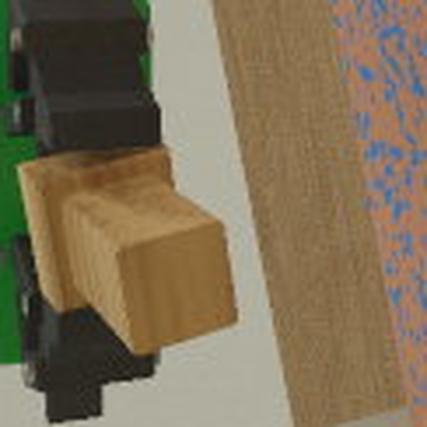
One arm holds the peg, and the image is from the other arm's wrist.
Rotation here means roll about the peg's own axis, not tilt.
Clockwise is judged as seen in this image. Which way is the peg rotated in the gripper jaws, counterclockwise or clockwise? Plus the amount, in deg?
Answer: counterclockwise, 9 deg

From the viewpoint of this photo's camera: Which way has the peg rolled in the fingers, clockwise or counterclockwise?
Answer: counterclockwise

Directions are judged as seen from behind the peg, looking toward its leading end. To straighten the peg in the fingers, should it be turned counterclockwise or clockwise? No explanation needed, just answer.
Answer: counterclockwise
